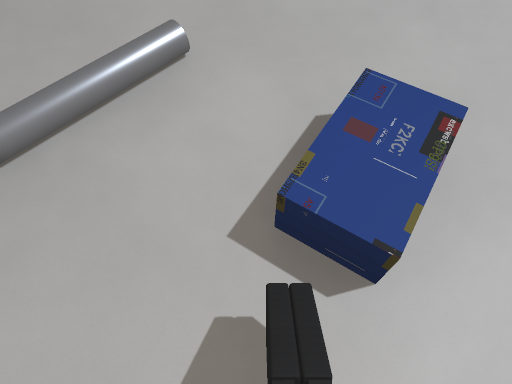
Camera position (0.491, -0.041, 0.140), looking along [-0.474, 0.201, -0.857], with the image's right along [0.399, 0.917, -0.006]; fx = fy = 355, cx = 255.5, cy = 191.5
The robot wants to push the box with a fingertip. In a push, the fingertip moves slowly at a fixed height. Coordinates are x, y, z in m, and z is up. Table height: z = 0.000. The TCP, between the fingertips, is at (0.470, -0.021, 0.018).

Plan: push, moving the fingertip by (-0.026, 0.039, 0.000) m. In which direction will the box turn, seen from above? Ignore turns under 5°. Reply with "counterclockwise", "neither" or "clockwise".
neither

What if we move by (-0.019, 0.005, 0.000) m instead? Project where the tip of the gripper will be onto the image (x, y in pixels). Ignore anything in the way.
(276, 255)

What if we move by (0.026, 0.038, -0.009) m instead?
(420, 340)

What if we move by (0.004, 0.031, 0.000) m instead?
(372, 283)

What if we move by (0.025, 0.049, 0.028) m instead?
(506, 299)
